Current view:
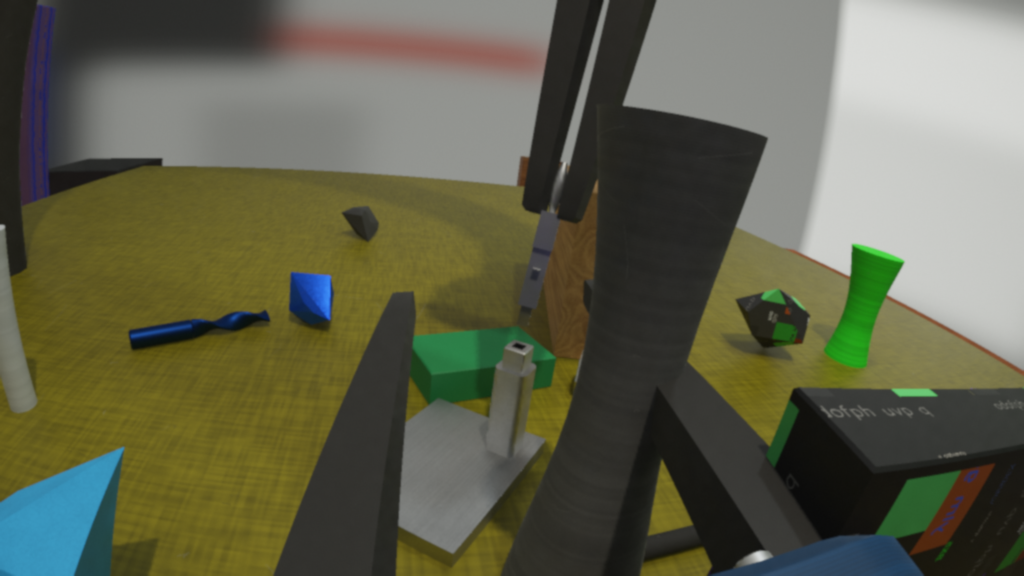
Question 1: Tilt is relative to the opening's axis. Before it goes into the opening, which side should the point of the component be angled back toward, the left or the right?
It should be angled back toward the right.

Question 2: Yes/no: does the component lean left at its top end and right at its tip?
no

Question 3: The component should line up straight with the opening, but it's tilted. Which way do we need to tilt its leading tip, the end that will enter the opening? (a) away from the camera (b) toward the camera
a

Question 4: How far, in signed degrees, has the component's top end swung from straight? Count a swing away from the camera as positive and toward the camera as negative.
+12.1°
